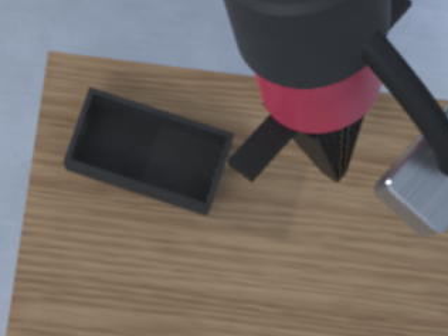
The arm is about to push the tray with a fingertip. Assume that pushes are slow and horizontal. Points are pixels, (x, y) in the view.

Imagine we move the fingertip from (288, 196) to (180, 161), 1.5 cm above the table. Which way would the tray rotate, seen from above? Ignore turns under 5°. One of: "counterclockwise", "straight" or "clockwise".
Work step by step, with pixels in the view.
In the view, it goes mostly left.
The center of mass is at (148, 153).
The push's line passes through the center of mass.
Pushing left, through the center of mass, slides it with almost no turn.
Answer: straight
